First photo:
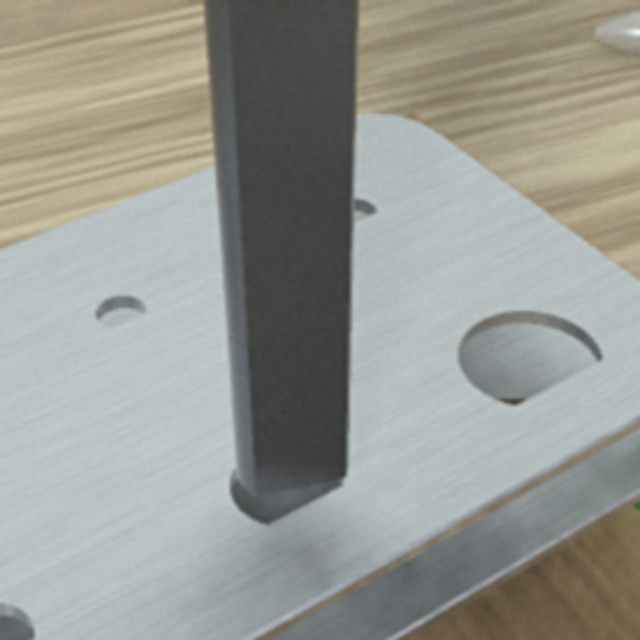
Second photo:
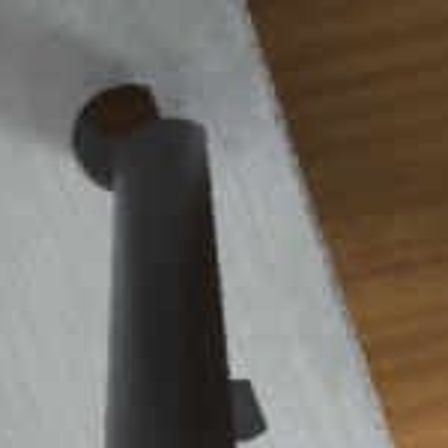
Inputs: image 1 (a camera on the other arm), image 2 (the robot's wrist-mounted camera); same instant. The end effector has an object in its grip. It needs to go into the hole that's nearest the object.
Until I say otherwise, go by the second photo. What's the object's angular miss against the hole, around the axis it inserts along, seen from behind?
19.3 degrees clockwise
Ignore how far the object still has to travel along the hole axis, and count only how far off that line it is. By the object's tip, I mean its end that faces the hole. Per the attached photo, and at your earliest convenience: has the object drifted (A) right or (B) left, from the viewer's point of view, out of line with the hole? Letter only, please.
A
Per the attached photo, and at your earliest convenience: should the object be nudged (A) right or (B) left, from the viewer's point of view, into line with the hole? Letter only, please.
B
